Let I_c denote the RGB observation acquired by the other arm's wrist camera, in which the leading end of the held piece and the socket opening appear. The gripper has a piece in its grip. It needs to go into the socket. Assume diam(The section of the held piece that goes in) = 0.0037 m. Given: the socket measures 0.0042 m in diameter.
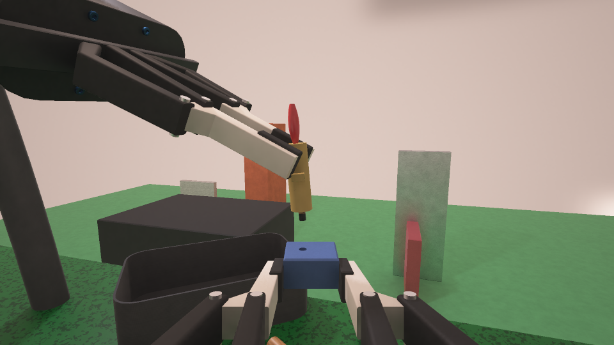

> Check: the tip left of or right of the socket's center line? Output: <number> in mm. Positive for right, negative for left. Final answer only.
0

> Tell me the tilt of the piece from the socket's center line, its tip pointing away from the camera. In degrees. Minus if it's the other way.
-1

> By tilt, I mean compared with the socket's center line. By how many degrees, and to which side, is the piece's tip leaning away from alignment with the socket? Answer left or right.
5 degrees, right

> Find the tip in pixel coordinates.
[302, 220]

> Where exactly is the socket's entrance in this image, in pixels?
[302, 249]

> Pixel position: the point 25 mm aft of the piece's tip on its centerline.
[298, 173]

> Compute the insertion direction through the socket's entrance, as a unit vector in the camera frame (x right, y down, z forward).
[0.00, 0.99, 0.17]

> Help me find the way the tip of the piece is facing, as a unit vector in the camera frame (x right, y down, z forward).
[0.09, 0.98, 0.15]

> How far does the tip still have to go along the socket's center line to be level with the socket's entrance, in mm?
16 mm

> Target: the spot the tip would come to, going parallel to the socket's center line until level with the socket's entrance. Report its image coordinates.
[302, 249]

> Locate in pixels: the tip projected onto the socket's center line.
[302, 220]
